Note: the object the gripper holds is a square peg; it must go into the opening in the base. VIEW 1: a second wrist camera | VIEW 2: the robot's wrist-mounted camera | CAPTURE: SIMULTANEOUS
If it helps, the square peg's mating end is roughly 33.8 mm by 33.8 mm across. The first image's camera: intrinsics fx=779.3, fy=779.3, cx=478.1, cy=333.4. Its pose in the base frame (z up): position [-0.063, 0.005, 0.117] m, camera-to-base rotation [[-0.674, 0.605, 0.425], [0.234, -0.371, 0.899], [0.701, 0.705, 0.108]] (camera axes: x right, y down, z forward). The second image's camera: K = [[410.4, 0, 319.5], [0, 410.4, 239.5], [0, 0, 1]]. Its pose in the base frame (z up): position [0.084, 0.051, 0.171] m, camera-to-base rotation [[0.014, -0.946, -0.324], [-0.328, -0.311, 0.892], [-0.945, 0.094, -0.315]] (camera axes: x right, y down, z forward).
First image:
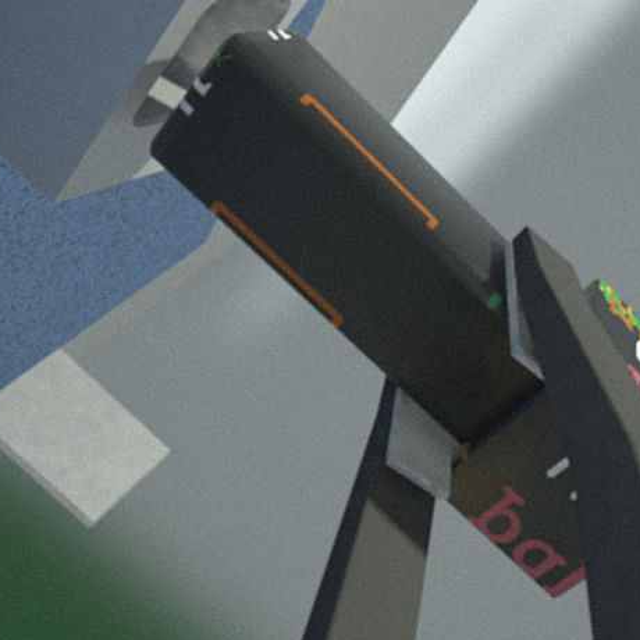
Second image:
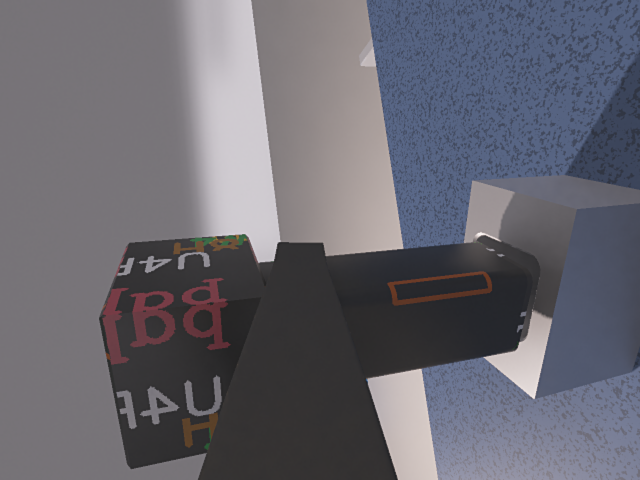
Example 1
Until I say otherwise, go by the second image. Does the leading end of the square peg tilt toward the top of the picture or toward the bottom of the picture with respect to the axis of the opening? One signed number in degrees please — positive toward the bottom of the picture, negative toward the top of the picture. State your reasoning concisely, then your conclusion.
Leading end at (495, 293)
50 mm back along its center line: (376, 310)
If it were straight, that would be at (379, 313)
The difference has a component of 3.4 px toward the top of the picture
At about 2.91 px/mm, that's 3.4 / 2.91 = 1.2 mm
Its tail end leans asin(1.2 / 50) = 1° that way, so its leading end points toward the bottom of the picture
Final answer: +1
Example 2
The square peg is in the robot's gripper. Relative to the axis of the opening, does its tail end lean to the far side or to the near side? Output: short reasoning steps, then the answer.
If it were straight, the square peg would be seen about 50° from end-on
It's seen about 52° from end-on
Its tail end leans 52 - 50 = 2° to the far side, so its leading end points to the near side
Final answer: far side
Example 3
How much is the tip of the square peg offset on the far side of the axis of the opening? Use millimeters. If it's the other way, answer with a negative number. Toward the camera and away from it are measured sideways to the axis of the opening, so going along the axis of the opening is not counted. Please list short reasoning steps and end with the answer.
The second image: leading end at (495, 293), opening at (498, 284)
The first image: leading end at (222, 87), opening at (215, 61)
Let g be the gap along the axis, d the offset away from the second image's camera, and s the offset downward in the second image
s ≈ 3.3 mm
In the second image it looks 1.6 mm out along the axis: 0.76 g + 0.65 d - 0.01 s = 1.6
In the first image it looks -2.9 mm across the axis (right is positive): 0.83 d + 0.56 s = -2.9
Solving: g = 7.0 mm, d = -5.7 mm
Final answer: -5.7
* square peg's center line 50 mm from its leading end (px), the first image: (390, 249)
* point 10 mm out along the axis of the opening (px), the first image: (248, 94)
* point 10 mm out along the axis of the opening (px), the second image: (477, 288)
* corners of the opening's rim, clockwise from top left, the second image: (475, 231), (540, 260), (523, 344), (465, 303)
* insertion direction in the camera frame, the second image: [0.94, -0.09, 0.31]
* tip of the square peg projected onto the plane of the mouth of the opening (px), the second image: (510, 291)
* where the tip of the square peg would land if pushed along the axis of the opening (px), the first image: (198, 63)
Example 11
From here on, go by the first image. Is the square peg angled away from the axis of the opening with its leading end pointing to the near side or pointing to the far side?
near side
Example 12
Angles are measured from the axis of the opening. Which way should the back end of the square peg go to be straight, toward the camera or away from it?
Toward the camera, by 2°.
